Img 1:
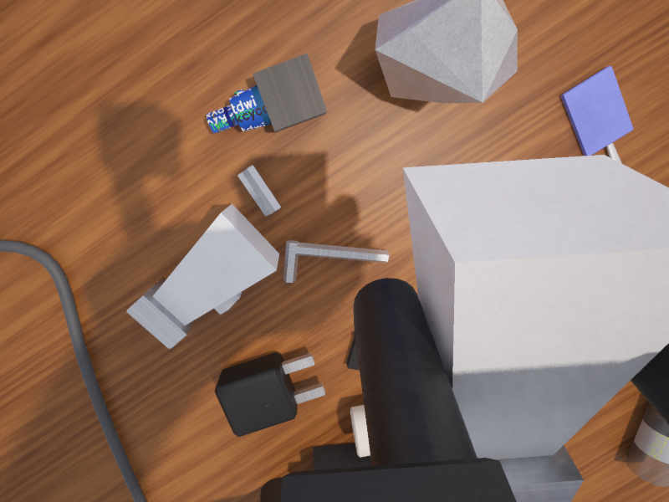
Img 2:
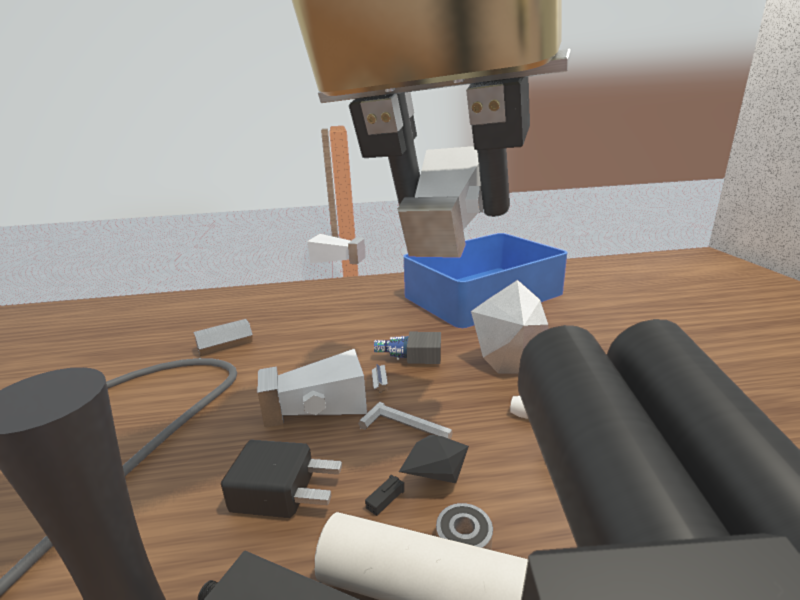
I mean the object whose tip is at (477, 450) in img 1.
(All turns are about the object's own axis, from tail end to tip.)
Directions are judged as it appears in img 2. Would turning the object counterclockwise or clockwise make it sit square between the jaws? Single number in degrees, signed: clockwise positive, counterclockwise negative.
0
